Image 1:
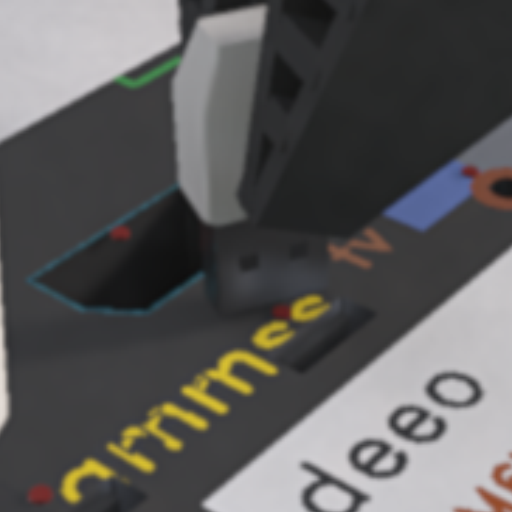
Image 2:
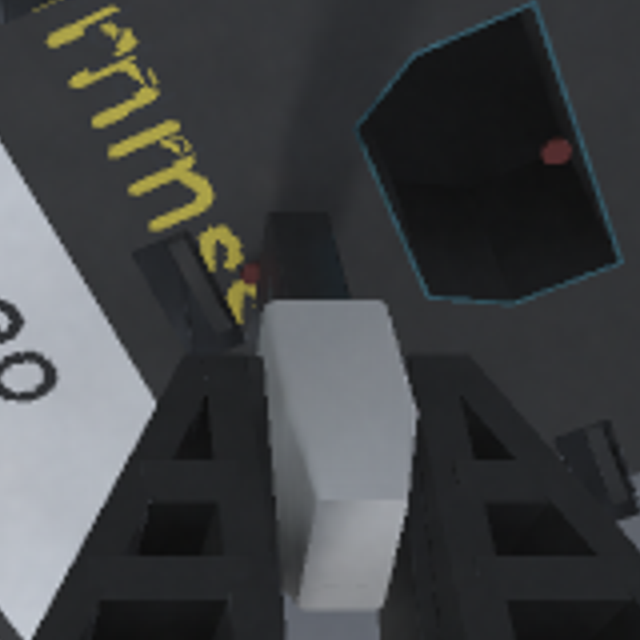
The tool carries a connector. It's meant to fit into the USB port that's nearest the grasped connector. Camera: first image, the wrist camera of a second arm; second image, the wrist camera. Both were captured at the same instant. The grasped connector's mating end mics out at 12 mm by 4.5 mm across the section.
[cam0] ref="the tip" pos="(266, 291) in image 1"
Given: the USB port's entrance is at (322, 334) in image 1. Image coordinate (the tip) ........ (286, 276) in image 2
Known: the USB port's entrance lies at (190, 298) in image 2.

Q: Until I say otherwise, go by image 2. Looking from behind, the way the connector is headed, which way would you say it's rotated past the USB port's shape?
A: Clockwise.

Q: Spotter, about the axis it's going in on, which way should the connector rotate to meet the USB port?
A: Counterclockwise

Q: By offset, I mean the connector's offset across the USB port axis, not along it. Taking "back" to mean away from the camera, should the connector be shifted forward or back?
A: back

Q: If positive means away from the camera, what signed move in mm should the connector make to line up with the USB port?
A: +1.4 mm

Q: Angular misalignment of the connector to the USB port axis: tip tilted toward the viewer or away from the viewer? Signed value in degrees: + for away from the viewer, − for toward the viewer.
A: 0.0

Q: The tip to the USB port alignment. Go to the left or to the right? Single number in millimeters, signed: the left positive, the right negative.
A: 7.3

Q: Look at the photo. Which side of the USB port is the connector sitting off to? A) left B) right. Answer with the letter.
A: B

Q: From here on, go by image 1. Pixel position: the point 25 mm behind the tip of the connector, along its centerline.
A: (260, 66)

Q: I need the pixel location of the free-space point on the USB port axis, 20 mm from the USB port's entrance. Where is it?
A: (323, 157)

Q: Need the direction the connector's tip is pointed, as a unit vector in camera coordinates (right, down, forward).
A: [0.05, 0.76, 0.64]

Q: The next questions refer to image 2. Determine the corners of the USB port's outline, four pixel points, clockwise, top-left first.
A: (130, 252), (188, 228), (248, 342), (193, 364)

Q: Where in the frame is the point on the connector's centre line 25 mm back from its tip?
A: (340, 509)

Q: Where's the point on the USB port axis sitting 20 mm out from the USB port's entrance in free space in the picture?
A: (219, 475)

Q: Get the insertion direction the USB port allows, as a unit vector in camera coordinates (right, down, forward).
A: [0.00, -0.68, 0.73]

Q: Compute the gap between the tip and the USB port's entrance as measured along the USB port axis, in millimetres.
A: 1.6 mm

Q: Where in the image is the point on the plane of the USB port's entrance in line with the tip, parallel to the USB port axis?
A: (284, 264)

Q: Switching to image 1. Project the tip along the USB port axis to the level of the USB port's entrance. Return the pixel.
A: (267, 304)

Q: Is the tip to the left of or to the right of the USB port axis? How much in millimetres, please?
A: Left, 5.5 mm

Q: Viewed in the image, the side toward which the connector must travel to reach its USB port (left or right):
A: Right
